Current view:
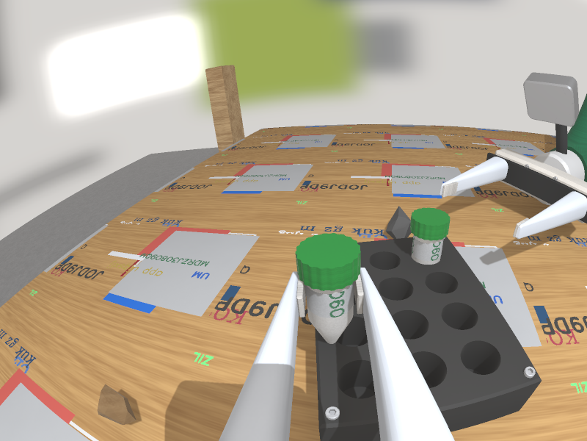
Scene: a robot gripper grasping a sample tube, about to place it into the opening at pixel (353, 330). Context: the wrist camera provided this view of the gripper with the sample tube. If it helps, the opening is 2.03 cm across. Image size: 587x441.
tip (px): (331, 340)
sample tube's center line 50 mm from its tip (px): (328, 251)
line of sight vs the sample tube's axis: 40.7°
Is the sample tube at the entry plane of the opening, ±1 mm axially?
yes
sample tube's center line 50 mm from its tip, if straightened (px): (327, 251)
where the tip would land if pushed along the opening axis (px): (331, 340)
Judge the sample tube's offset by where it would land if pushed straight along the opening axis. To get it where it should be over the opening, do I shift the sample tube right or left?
right
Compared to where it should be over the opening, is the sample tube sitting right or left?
left
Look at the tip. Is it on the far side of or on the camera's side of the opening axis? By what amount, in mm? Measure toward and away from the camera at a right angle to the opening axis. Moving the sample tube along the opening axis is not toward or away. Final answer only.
camera's side, 5.7 mm
